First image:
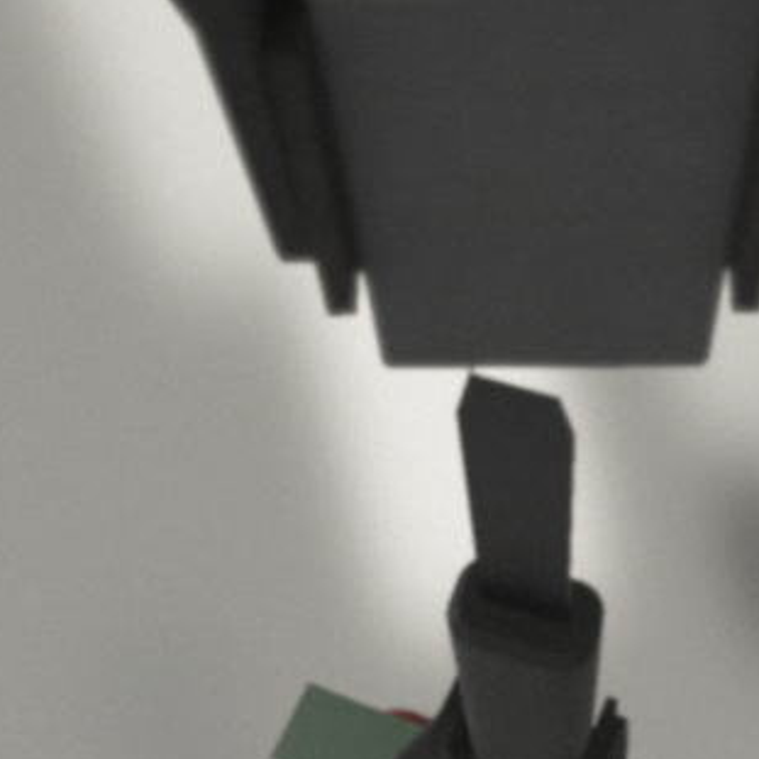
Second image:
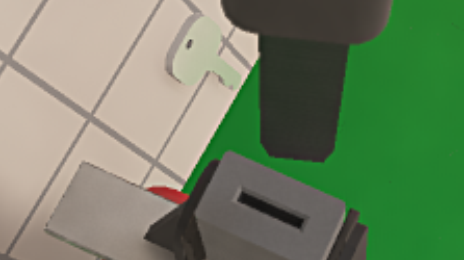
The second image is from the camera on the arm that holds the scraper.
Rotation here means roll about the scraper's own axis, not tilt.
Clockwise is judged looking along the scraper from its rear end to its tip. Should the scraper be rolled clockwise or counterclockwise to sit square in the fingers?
Counterclockwise
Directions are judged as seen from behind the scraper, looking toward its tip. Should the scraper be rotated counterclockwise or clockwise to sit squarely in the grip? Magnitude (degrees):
4 degrees counterclockwise
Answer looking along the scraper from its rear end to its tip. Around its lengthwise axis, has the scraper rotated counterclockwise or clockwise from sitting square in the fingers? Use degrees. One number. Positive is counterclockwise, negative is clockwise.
-4
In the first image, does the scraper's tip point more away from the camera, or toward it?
Toward
